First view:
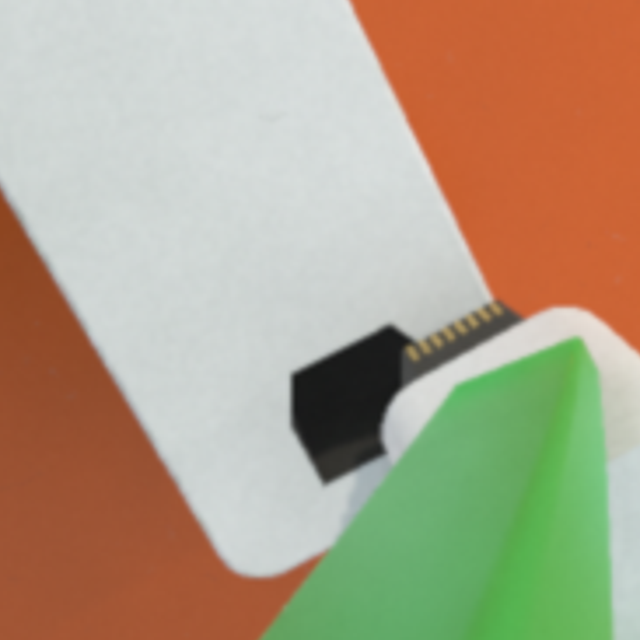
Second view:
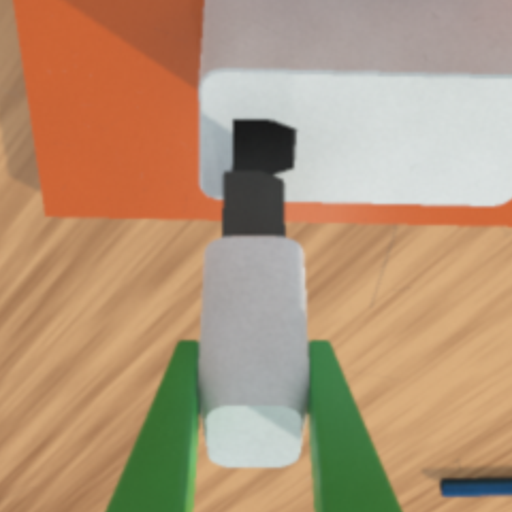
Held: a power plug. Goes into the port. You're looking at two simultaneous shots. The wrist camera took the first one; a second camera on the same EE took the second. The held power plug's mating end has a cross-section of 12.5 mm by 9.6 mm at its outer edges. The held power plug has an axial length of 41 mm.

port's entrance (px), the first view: (367, 399)
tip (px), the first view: (475, 372)
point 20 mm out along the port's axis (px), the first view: (411, 481)
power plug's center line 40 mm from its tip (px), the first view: (614, 553)
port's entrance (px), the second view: (264, 148)
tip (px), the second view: (253, 196)
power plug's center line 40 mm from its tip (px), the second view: (253, 427)
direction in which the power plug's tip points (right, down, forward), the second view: [0.00, -0.62, 0.79]
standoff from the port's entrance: 2.3 mm
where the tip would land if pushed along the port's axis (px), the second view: (253, 185)
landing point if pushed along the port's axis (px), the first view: (469, 364)

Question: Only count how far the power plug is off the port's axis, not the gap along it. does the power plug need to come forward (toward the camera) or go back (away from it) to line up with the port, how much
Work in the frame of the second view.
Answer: forward, 8.6 mm

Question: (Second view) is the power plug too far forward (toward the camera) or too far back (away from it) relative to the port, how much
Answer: too far back, 8.6 mm

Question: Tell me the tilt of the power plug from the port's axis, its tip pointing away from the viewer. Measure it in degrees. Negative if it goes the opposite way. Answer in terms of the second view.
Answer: 0

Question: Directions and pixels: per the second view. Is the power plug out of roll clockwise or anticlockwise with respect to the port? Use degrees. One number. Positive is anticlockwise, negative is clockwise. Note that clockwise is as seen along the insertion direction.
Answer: +2

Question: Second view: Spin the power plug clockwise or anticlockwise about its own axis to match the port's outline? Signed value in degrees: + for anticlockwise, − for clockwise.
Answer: -2
